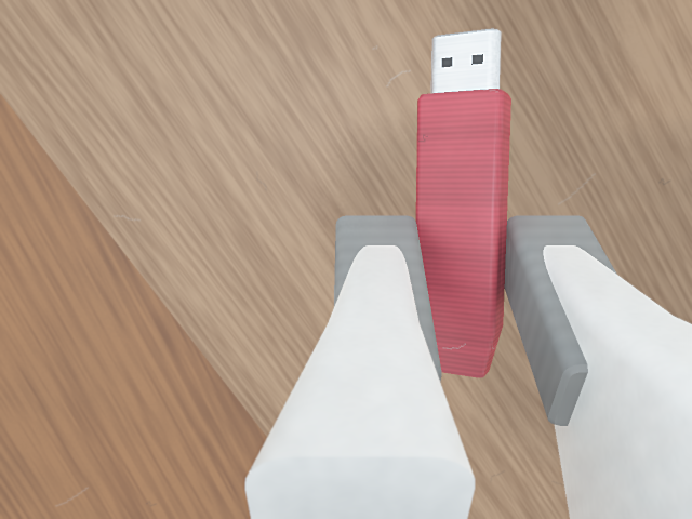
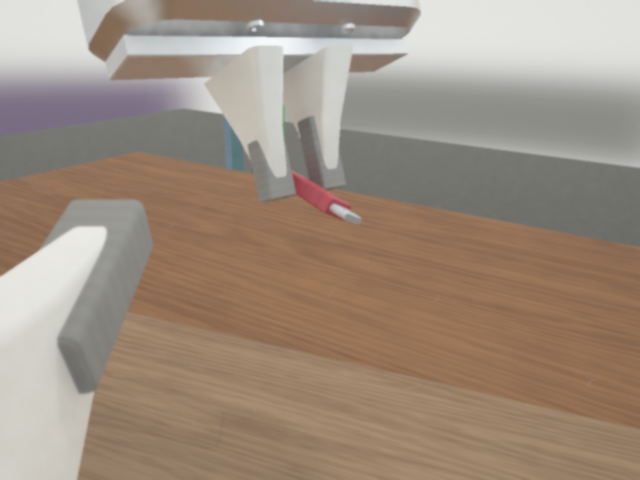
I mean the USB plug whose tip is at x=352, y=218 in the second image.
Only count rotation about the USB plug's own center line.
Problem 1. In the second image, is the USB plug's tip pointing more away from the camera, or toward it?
toward
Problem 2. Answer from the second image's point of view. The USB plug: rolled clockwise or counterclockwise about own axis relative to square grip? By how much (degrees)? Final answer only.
27° clockwise
